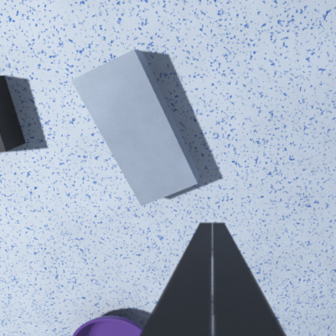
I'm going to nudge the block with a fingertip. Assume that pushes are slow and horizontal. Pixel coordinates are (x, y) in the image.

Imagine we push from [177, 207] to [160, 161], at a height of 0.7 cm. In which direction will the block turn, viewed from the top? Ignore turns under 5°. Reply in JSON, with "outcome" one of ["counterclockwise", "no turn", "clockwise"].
{"outcome": "no turn"}
